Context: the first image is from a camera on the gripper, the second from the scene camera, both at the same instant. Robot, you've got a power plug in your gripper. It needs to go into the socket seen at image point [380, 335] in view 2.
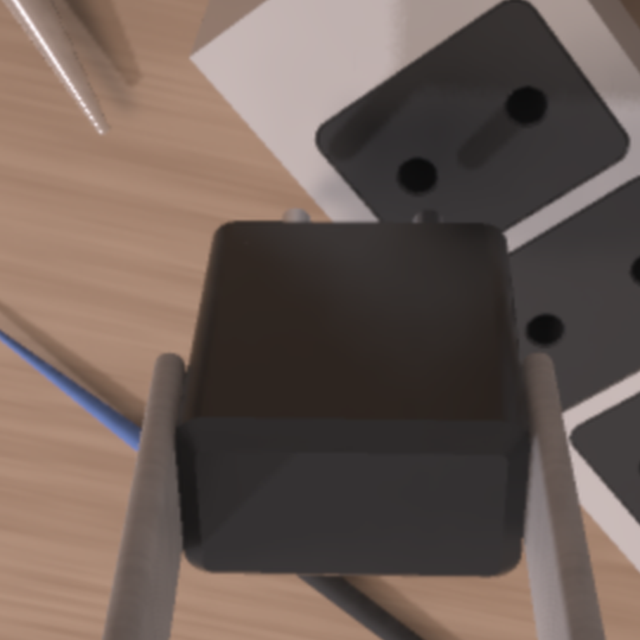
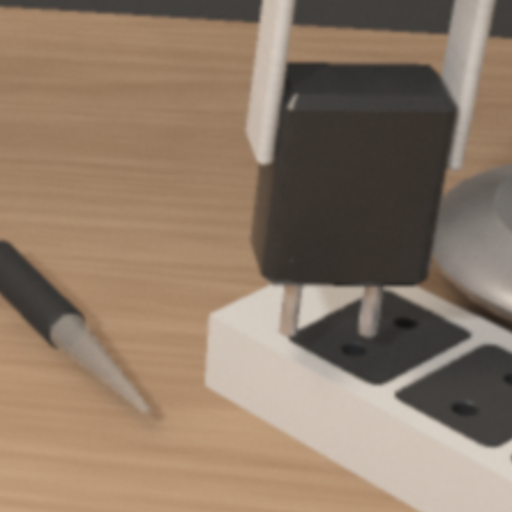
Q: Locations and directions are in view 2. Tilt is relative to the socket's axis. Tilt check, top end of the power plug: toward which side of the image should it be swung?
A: Left
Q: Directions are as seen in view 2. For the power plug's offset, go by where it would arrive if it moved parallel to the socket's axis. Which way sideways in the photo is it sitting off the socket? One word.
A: left
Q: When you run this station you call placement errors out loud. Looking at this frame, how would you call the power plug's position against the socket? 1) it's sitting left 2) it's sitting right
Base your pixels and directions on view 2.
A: 1
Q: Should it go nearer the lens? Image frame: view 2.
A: No
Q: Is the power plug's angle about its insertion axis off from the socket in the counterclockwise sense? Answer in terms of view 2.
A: No.
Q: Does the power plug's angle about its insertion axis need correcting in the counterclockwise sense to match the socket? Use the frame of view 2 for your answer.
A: Yes.
